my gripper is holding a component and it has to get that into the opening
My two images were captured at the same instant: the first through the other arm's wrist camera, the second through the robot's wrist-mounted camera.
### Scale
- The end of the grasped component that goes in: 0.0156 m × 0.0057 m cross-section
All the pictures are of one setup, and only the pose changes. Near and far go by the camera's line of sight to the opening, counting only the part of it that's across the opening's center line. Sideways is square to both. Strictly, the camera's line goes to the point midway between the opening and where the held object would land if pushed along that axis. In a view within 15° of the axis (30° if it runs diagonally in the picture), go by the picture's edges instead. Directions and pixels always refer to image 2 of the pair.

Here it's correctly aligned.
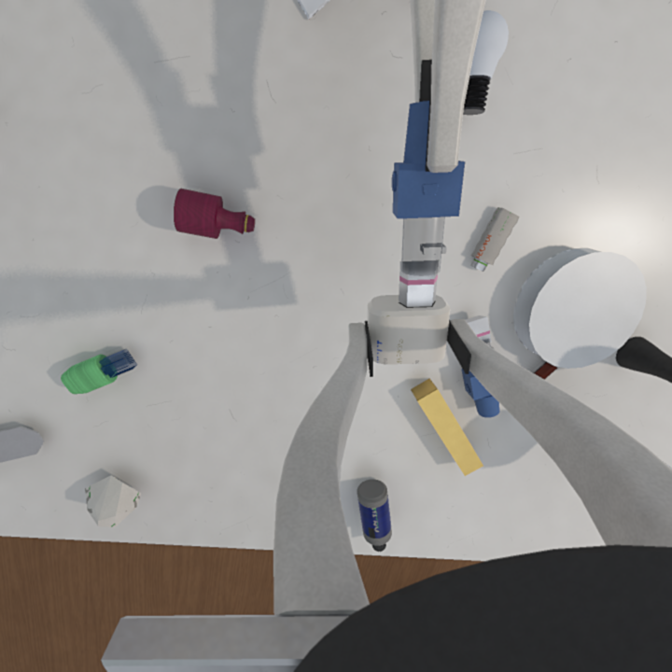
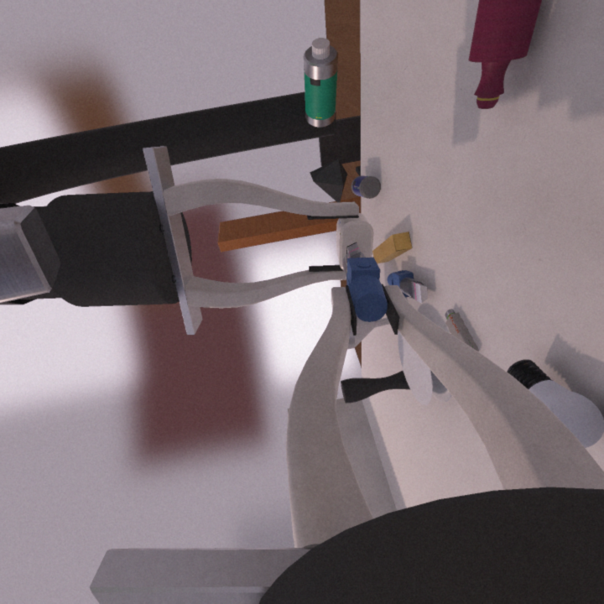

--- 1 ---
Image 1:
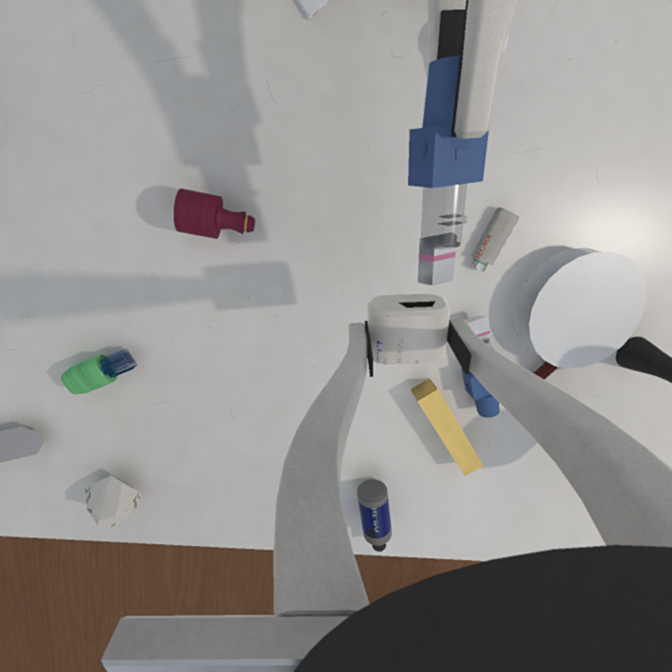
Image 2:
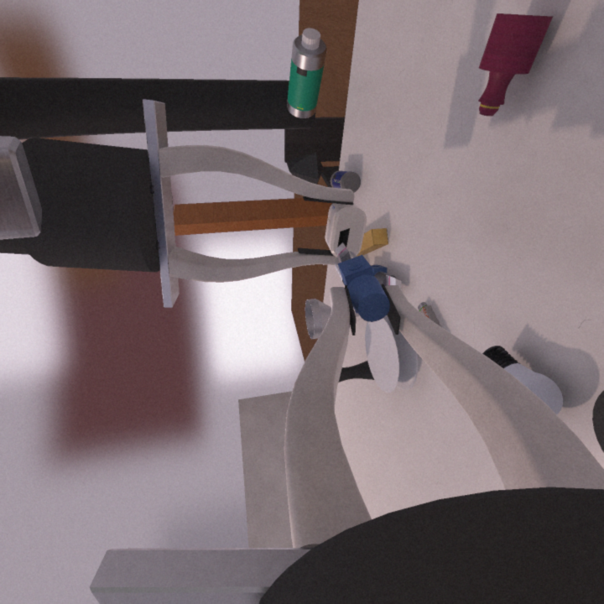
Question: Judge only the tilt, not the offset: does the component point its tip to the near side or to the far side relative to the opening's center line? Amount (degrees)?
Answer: far side, 1°

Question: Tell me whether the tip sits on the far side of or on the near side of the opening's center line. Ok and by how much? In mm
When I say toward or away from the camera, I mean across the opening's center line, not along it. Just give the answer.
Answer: far side, 4 mm
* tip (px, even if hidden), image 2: [341, 255]
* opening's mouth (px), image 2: [343, 239]
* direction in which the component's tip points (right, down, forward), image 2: [-0.09, -0.46, 0.88]

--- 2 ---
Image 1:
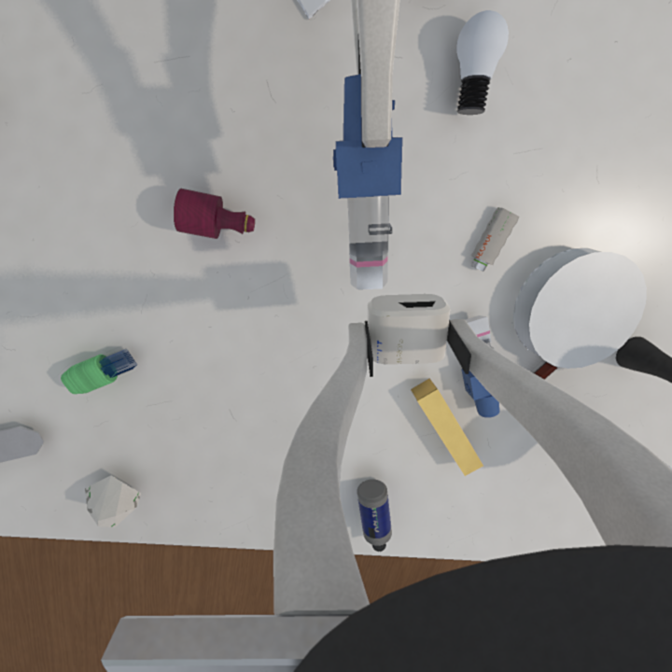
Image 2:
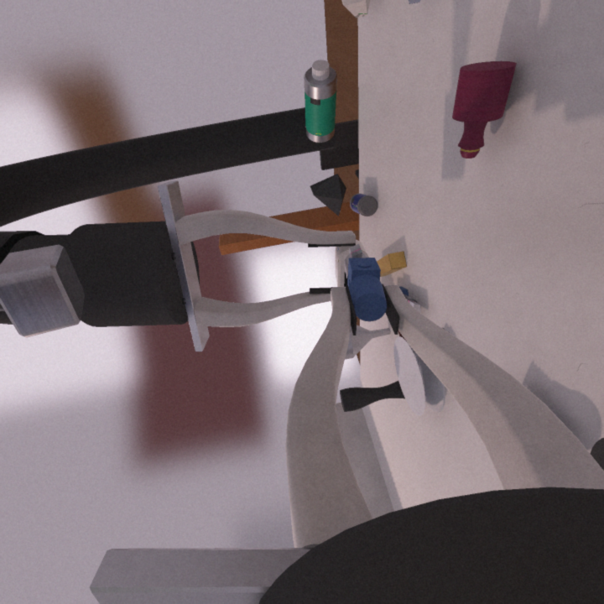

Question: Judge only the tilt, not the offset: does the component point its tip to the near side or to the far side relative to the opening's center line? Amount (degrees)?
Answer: far side, 1°

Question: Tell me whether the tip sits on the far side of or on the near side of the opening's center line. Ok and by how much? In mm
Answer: near side, 19 mm
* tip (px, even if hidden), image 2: [353, 255]
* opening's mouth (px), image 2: [348, 279]
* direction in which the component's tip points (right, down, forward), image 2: [0.04, -0.45, 0.89]

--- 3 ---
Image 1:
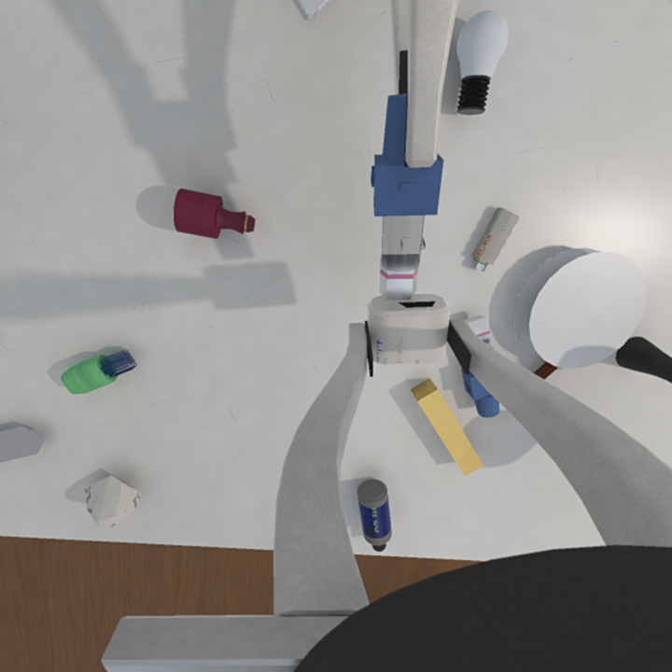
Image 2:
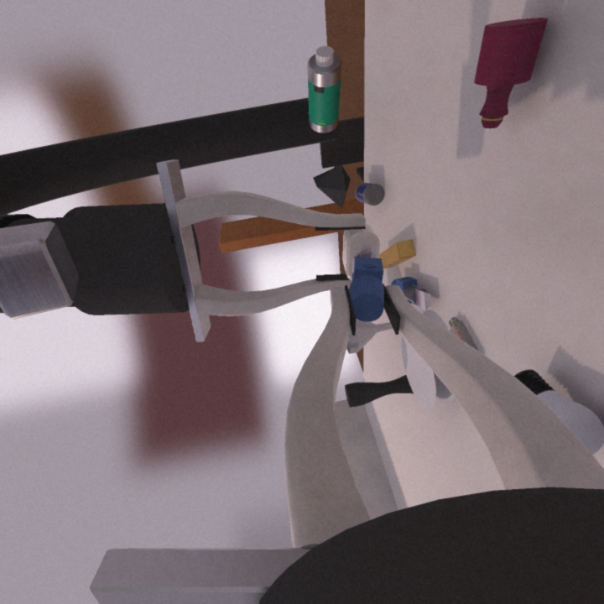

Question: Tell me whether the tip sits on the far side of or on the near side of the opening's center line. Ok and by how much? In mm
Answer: near side, 6 mm
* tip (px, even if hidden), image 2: [364, 254]
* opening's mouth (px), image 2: [358, 264]
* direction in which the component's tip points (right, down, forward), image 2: [0.15, -0.46, 0.87]
